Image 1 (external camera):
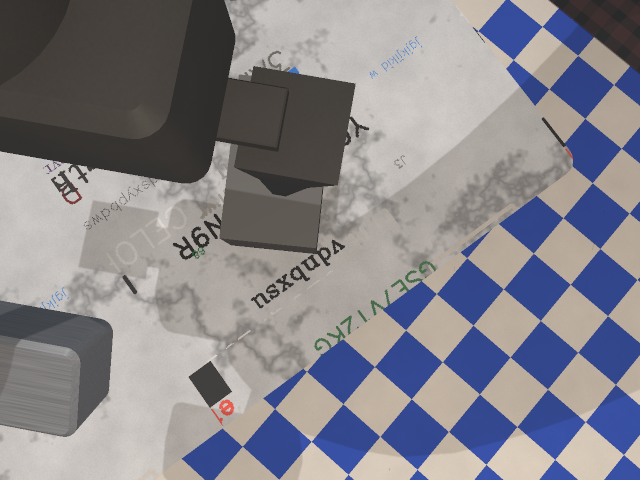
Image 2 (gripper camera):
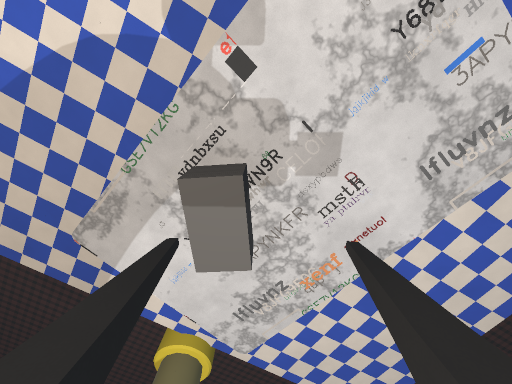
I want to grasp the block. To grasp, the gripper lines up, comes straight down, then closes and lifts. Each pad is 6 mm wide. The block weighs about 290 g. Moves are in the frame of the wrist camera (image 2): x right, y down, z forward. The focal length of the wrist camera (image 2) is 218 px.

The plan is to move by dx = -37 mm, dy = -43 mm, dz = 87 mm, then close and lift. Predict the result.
It's held firmly, and lifts cleanly.

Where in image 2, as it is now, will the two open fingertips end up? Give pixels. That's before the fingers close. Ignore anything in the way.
(172, 181) and (274, 182)

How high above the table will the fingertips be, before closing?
25 mm
